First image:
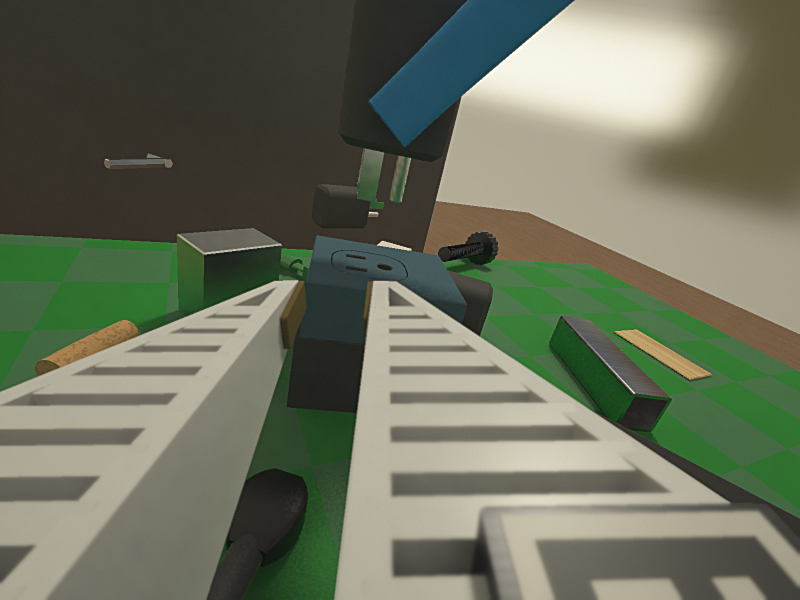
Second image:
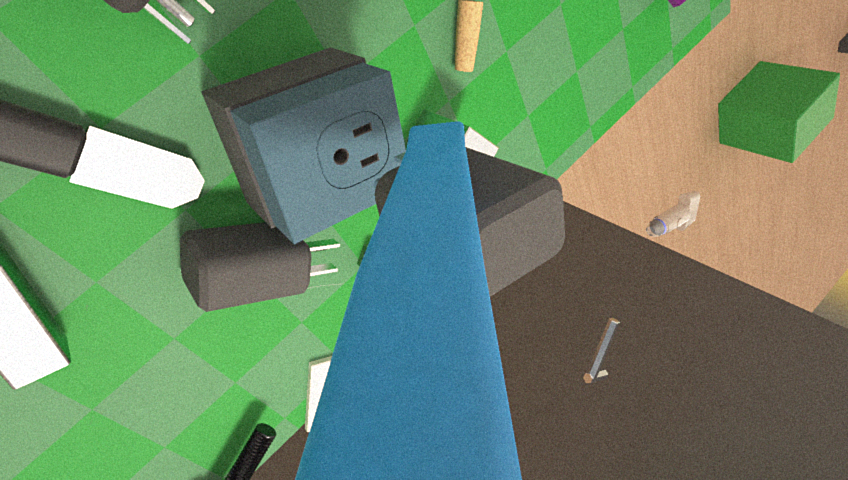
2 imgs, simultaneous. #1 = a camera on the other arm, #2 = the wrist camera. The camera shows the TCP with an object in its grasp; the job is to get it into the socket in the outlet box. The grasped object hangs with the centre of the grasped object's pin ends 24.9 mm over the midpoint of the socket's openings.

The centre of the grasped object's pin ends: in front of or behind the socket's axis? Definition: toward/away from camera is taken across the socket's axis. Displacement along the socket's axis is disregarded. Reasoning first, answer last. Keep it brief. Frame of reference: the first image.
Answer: The first image: tip at [379, 198], socket at [369, 264]
The second image: tip at [393, 177], socket at [354, 150]
Let g be the gap along the axis, d the offset away from the first image's camera, and s the offset to the right in the first image
s ≈ -1.1 mm
In the first image it looks 24.3 mm out along the axis: 0.94 g + 0.35 d = 24.3
In the second image it looks 1.4 mm across the axis (down is positive): 0.75 d + 0.67 s = 1.4
Solving: g = 24.8 mm, d = 2.8 mm
Answer: behind

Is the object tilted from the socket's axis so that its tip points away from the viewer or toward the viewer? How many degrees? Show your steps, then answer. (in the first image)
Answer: If it were straight, the object would be seen about 79° from end-on
It's seen about 75° from end-on
Its rear end leans 79 - 75 = 4° toward the viewer, so its tip points away from the viewer
Answer: away, 4 degrees

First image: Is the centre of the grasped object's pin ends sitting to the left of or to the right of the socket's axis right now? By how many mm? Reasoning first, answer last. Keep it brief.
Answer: Tip at [379, 198], socket at [369, 264]
Gap along the axis ≈ 24.9 mm
Pushed straight in, it lands at [367, 261]
Its miss has a component of 2.9 px to the left
Scale that way ≈ 2.6 px/mm
Offset = 2.9 / 2.6 = 1.1 mm
Answer: left, 1.1 mm
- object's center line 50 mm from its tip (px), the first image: [410, 38]
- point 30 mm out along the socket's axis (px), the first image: [384, 186]
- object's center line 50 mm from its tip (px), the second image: [487, 224]
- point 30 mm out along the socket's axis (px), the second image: [397, 175]
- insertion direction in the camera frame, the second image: [-0.57, -0.40, 0.72]
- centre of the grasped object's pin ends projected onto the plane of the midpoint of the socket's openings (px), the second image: [358, 157]

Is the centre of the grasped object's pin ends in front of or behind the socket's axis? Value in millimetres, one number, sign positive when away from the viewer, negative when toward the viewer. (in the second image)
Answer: +2.8

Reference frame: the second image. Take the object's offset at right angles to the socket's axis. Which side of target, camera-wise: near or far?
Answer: Far.

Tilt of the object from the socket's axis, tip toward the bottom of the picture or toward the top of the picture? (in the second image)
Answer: down

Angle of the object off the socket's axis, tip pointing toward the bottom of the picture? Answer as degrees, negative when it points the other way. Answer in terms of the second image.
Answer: +2
